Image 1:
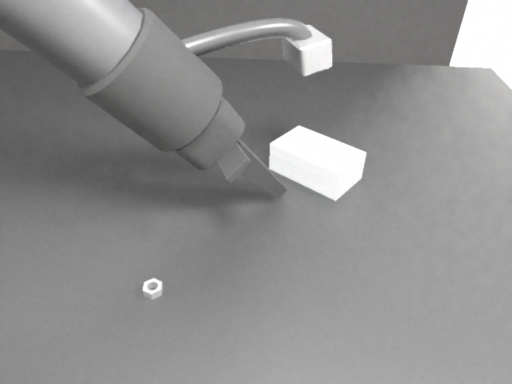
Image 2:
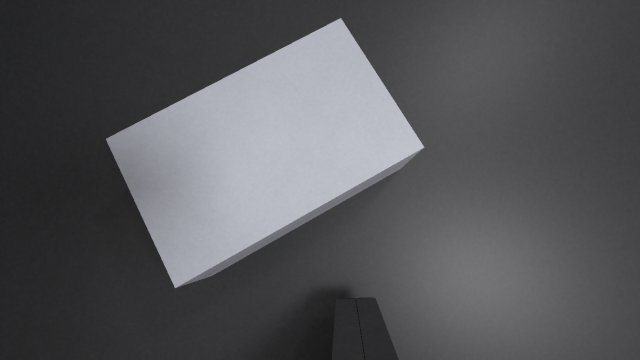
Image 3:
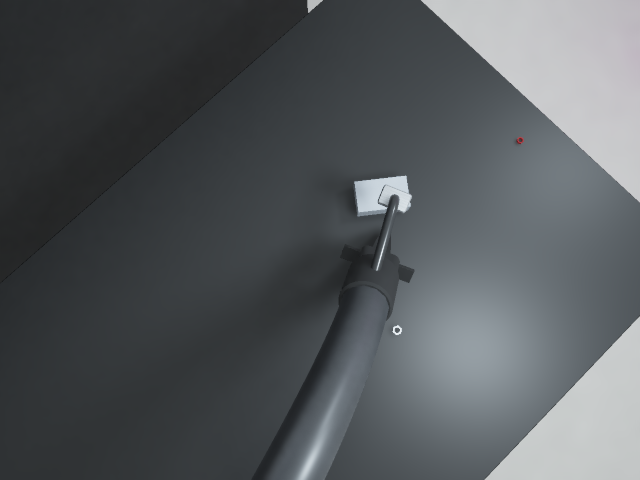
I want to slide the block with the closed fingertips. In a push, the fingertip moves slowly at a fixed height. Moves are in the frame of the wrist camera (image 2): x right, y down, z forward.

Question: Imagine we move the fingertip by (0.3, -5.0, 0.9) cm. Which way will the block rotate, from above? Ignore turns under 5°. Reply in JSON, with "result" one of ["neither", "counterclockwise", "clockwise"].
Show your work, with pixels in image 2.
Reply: The push goes from (354, 306) to (359, 157).
In image 2, it goes mostly up.
The center of mass is at (271, 155). Projected to the push's height, it's at (274, 159).
The push's line passes right of the center of mass.
Pushing up, right of the center of mass, turns it counterclockwise.
Answer: {"result": "counterclockwise"}

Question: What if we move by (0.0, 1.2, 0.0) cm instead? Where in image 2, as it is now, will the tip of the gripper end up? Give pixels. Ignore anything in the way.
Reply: (354, 342)
